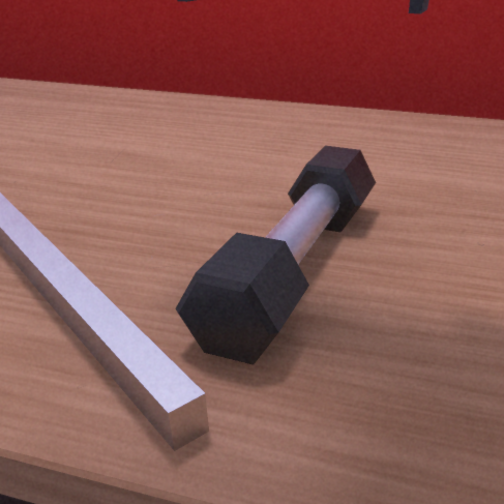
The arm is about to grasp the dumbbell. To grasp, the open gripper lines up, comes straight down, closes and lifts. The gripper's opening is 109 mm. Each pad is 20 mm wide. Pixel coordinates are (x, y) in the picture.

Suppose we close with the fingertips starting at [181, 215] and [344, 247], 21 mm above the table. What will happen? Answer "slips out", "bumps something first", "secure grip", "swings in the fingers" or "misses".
secure grip
